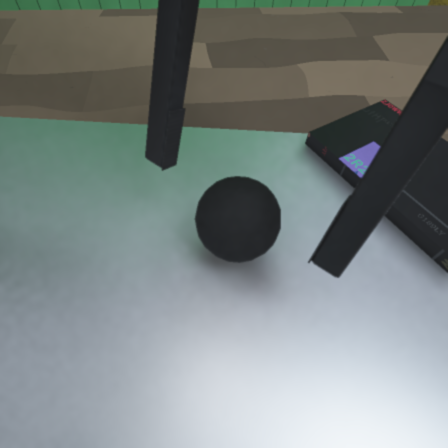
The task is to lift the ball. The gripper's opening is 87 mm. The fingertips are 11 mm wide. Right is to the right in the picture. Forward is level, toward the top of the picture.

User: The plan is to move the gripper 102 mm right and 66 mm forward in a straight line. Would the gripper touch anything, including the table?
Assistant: No.
